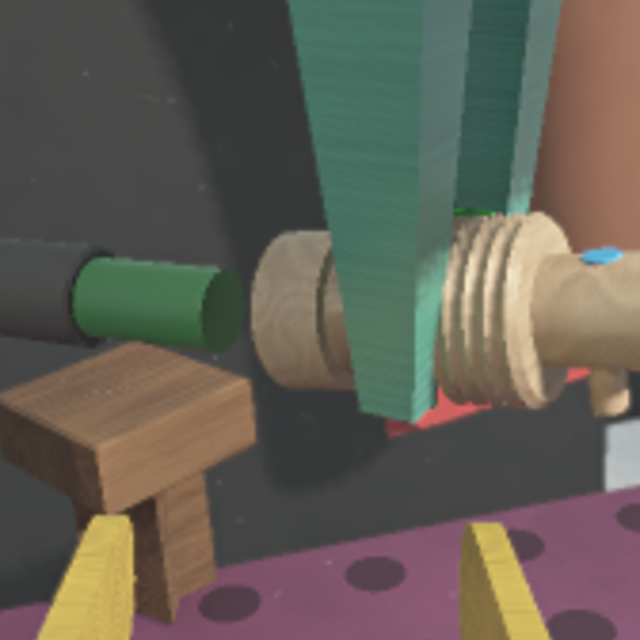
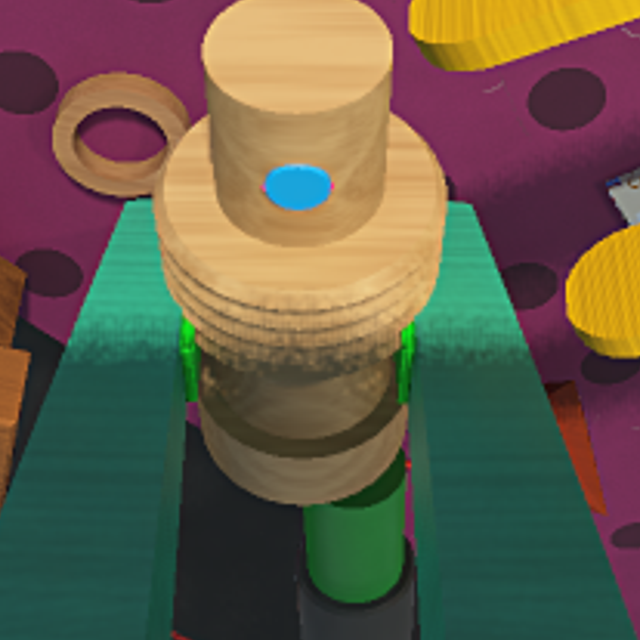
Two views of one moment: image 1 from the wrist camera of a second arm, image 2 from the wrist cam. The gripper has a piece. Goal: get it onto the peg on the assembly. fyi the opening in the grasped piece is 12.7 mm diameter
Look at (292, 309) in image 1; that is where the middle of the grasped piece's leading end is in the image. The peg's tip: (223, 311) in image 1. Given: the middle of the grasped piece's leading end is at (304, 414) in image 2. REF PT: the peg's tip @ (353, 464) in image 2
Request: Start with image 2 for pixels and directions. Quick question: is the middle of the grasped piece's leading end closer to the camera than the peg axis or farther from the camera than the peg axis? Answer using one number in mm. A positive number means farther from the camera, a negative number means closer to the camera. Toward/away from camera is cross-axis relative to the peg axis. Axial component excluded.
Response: 1
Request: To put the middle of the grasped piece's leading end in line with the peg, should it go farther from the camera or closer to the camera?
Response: closer
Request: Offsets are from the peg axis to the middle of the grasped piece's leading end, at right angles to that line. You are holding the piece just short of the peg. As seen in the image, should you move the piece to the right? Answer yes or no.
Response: Yes
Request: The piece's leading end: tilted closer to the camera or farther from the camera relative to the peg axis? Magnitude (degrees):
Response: farther, 6 degrees
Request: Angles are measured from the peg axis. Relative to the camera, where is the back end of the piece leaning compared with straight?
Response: Toward the camera
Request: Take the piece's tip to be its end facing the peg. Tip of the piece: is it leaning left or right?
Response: Left.
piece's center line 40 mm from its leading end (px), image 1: (579, 311)
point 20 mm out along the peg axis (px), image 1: (356, 325)
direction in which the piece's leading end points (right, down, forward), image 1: [-0.85, 0.00, 0.52]
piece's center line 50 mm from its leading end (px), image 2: (297, 56)
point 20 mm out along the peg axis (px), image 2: (350, 345)
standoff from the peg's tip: 8 mm
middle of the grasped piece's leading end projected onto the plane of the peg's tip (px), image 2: (307, 458)
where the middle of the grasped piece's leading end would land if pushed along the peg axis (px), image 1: (242, 304)
